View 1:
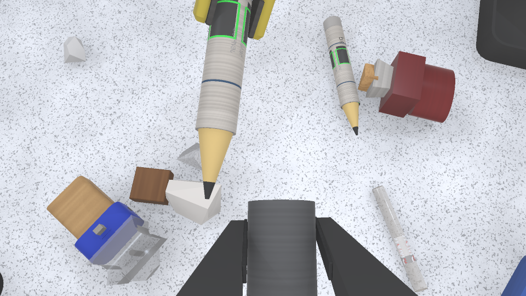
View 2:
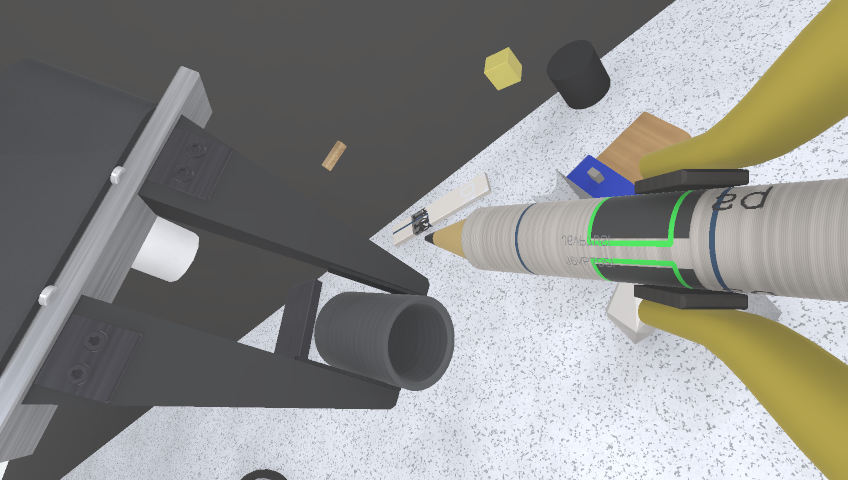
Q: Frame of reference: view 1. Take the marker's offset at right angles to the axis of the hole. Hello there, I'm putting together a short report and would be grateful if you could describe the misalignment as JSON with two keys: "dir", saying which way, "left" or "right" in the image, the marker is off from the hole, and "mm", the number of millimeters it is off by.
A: {"dir": "left", "mm": 28.3}

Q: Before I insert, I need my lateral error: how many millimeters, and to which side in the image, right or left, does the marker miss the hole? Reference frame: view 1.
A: 28.3 mm, left

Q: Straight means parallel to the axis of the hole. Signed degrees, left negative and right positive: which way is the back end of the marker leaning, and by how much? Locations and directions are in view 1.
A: +5.6°

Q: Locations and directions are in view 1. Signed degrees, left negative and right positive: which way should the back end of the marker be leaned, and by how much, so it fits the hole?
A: -5.6°

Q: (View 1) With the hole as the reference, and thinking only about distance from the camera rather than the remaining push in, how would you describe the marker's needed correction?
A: Further from the camera

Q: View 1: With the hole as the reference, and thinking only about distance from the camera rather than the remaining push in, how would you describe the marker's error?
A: Closer to the camera than the target

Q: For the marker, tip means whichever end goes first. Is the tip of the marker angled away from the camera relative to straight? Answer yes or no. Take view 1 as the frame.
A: yes
